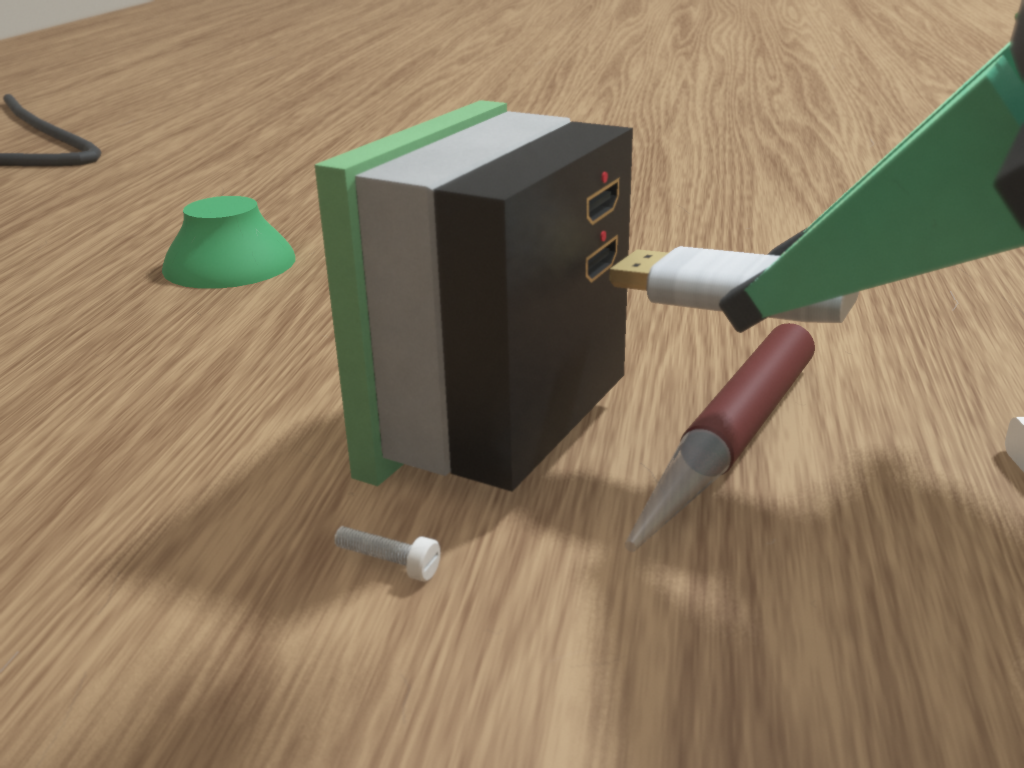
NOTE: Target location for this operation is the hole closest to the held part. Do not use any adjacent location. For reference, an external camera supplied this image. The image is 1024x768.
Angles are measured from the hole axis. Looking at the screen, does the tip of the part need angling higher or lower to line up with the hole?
Higher

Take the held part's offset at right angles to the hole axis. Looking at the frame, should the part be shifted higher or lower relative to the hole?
Higher

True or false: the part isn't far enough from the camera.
True

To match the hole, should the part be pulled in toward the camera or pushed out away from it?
Pushed out

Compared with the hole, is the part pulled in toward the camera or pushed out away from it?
Pulled in
